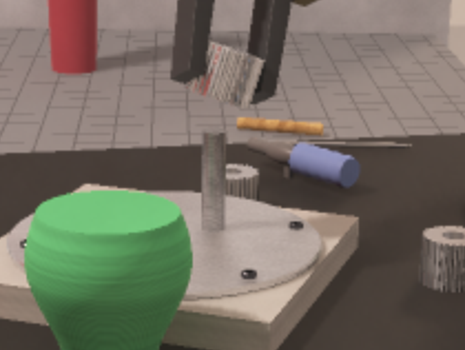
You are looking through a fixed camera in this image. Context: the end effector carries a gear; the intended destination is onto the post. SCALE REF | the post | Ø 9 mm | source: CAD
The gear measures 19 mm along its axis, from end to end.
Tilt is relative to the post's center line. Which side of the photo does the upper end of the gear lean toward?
The right.
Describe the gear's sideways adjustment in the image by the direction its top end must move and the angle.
Left, 17°
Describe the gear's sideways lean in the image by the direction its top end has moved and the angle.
Right, 17°
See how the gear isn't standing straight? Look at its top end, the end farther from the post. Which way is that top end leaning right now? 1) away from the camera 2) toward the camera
1
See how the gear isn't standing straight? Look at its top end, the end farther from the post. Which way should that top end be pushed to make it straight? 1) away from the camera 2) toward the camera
2
